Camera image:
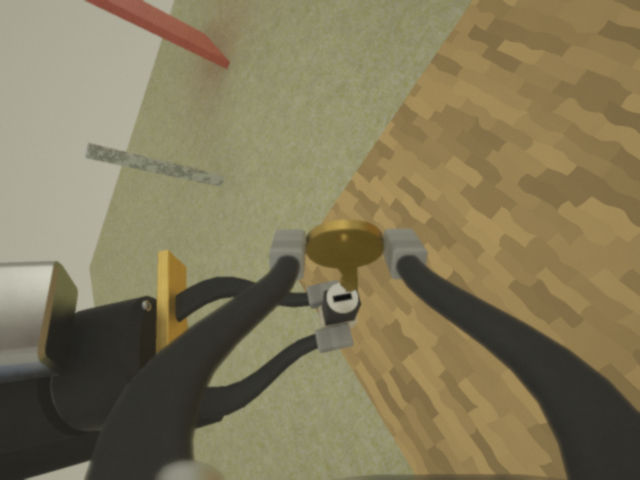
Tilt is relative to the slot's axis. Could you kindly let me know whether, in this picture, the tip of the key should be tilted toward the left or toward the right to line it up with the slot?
The tip should be tilted toward the left.
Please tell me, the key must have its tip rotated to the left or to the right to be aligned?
To the left.
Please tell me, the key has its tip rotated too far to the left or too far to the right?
Too far to the right.
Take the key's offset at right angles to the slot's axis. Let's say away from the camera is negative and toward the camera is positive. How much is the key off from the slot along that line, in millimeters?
-0.8 mm
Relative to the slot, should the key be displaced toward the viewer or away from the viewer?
Toward the viewer
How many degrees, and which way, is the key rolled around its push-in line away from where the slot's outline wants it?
11° clockwise.
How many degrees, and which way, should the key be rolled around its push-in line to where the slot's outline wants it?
11° counterclockwise.
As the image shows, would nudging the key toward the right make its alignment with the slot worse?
Yes
